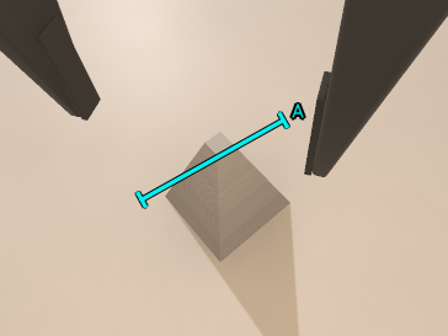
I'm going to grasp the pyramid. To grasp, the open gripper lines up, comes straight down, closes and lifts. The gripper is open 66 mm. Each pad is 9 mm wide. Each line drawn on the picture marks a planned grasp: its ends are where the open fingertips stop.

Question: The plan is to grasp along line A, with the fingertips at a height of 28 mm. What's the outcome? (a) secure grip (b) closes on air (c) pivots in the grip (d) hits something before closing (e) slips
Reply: a
